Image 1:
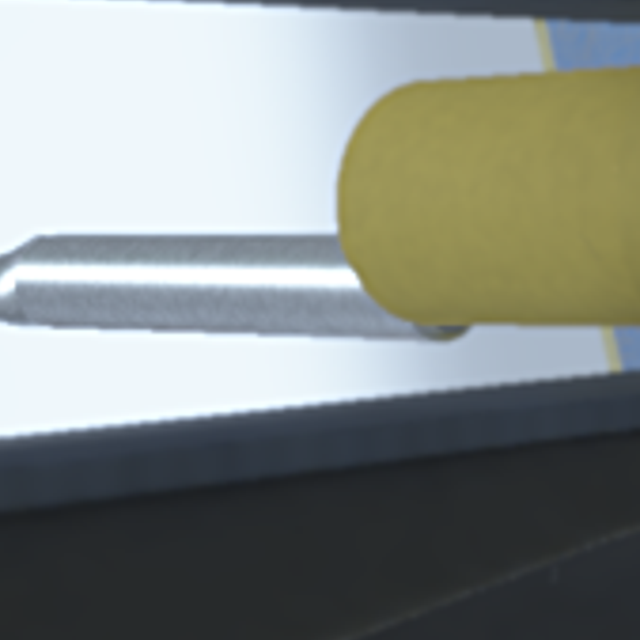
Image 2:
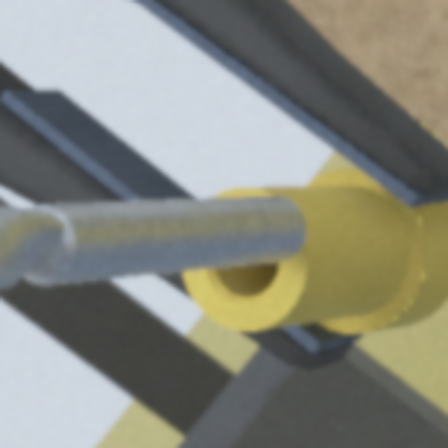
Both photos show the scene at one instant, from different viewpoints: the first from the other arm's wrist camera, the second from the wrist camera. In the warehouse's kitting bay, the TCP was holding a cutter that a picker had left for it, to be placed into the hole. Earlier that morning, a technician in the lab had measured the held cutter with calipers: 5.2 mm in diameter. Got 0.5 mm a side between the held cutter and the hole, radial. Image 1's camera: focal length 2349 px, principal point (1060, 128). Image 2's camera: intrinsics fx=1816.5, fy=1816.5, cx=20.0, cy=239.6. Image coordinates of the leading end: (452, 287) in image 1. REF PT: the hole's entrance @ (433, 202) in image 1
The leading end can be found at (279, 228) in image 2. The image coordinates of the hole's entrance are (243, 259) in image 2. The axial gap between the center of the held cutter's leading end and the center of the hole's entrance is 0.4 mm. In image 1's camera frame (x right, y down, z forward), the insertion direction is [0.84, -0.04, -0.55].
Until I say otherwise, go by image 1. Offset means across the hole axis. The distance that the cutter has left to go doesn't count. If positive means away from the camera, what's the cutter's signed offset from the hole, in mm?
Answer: +1.5 mm
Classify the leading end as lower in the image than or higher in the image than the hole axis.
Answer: Lower
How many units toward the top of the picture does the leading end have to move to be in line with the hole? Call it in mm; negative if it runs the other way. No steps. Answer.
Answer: 4.0
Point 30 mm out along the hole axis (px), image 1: (45, 212)
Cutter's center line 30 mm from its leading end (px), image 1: (66, 281)
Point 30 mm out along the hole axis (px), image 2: (11, 276)
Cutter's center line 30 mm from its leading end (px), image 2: (48, 244)
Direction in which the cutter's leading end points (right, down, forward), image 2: [0.61, -0.04, 0.79]
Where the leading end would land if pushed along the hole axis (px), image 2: (282, 228)
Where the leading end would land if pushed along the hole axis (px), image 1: (459, 287)
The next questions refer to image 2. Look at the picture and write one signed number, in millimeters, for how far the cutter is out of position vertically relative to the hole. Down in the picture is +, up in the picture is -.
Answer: -2.2 mm
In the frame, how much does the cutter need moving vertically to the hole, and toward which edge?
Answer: 2.2 mm, toward the bottom edge
